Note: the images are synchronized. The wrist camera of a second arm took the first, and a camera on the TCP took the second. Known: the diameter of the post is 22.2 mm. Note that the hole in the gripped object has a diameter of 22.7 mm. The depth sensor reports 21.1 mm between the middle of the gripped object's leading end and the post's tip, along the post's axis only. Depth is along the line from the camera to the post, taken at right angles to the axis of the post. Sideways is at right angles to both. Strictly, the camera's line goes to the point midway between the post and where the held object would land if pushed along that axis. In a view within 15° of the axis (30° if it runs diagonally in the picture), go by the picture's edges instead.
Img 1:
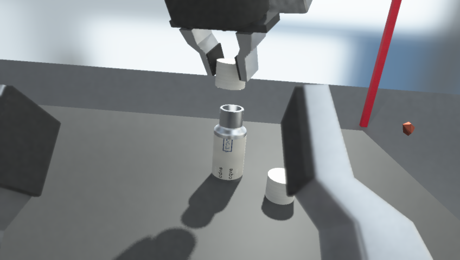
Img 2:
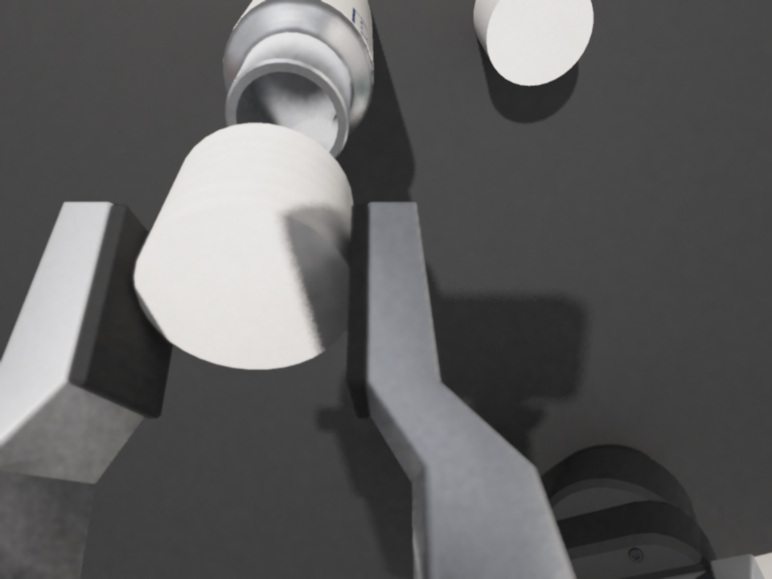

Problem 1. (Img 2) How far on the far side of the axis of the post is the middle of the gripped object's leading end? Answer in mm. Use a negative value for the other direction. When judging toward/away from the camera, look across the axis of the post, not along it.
4.4

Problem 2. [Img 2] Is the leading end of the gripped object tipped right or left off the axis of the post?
Left
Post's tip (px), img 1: (231, 108)
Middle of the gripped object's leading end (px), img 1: (229, 86)
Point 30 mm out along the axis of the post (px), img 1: (234, 75)
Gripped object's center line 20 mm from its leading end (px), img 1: (232, 63)
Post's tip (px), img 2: (287, 123)
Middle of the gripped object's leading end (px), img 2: (267, 204)
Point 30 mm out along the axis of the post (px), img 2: (262, 211)
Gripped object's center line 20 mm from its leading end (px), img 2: (251, 288)
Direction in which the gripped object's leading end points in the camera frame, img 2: [-0.07, -0.65, 0.76]
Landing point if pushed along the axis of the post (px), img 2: (283, 145)
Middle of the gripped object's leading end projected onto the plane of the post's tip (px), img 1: (228, 108)

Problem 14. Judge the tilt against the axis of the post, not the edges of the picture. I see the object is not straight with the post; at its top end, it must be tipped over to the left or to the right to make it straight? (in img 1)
It must be tipped to the left.

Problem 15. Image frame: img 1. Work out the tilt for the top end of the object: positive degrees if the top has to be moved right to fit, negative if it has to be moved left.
-2°

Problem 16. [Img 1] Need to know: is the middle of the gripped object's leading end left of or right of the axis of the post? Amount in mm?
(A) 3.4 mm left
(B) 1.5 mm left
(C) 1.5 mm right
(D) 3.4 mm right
A
